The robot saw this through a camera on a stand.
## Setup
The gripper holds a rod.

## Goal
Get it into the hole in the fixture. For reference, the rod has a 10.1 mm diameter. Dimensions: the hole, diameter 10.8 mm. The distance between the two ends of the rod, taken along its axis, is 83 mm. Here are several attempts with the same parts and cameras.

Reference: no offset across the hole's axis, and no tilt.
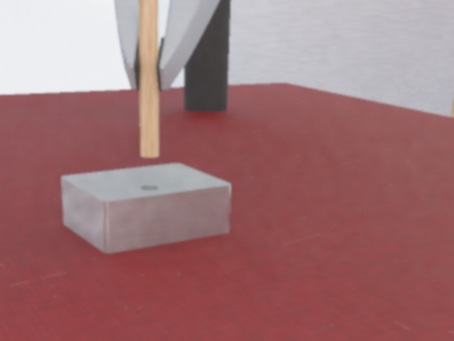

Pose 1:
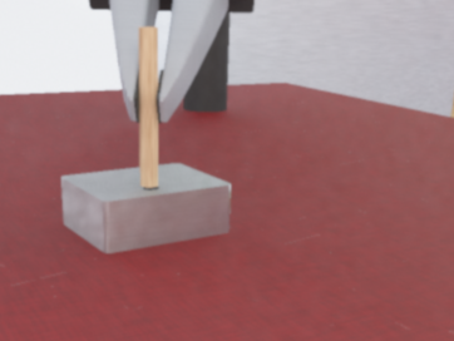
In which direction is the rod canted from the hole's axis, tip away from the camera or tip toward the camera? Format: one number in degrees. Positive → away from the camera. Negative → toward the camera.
0

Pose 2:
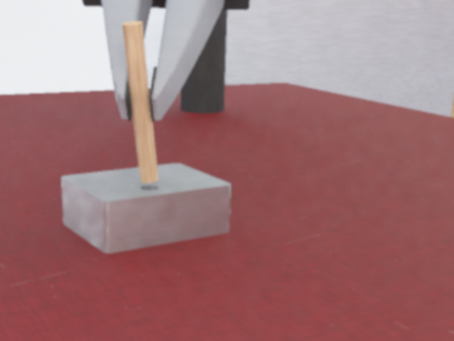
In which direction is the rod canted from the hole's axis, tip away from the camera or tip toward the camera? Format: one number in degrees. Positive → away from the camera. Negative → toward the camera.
8

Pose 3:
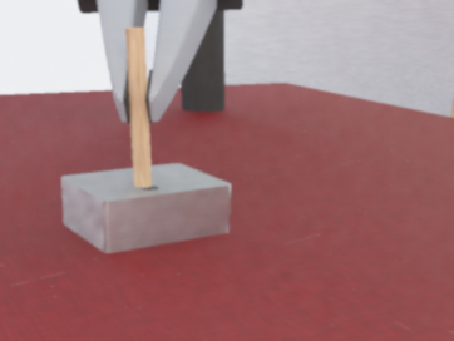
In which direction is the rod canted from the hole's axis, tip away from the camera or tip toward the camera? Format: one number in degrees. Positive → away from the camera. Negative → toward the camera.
-1

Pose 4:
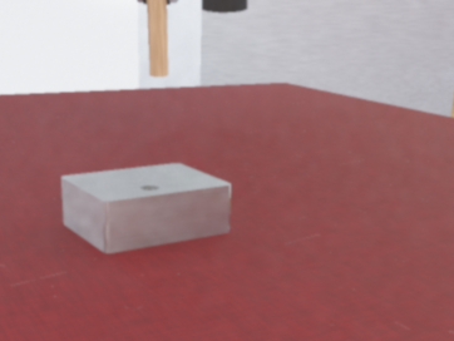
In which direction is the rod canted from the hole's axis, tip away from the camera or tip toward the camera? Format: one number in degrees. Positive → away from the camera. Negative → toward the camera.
8

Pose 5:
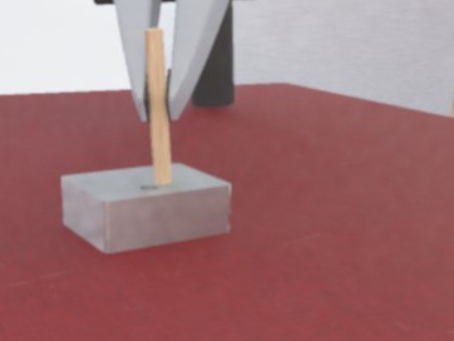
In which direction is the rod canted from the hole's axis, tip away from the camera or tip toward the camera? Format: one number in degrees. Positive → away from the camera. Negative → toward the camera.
3

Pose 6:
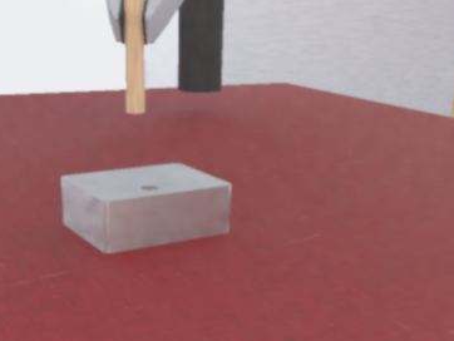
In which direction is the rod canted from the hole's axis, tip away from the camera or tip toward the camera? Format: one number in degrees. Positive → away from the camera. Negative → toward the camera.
0

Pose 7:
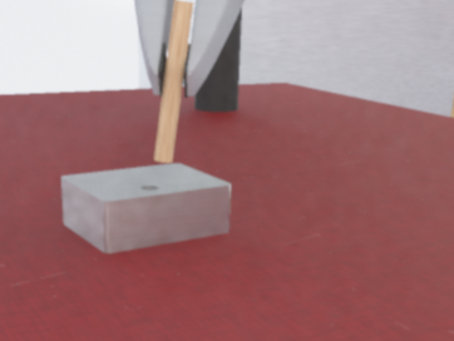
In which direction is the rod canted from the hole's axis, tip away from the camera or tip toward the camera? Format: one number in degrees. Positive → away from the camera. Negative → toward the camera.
-1
